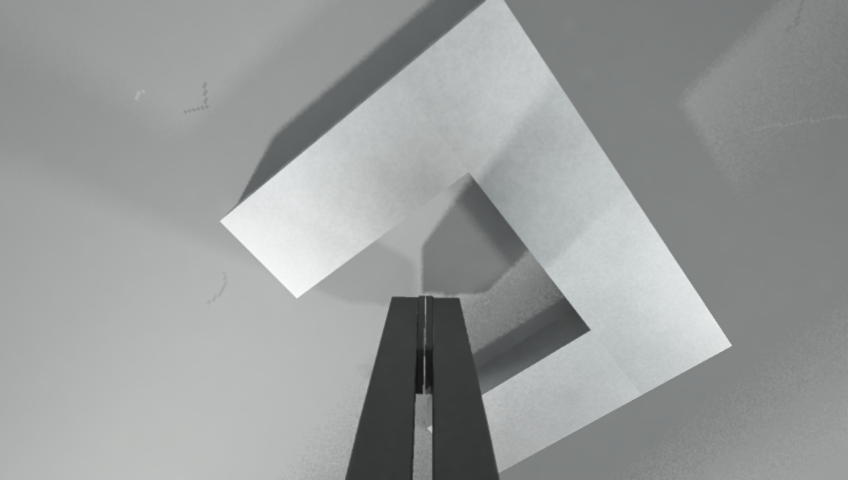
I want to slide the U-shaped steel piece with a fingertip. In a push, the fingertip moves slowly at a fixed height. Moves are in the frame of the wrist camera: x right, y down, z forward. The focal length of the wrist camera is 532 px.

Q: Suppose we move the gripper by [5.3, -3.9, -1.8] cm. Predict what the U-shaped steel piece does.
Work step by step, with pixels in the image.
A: The push goes from [425, 316] to [659, 153].
In the image, it goes mostly right.
The center of mass is at [507, 260].
The push's line passes through the center of mass.
Pushing right, through the center of mass, slides it with almost no turn.
Answer: It slides along with almost no turn.

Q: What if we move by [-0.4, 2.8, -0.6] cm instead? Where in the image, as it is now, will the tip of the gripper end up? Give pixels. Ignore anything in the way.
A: [408, 432]

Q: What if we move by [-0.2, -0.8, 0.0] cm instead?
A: [419, 285]
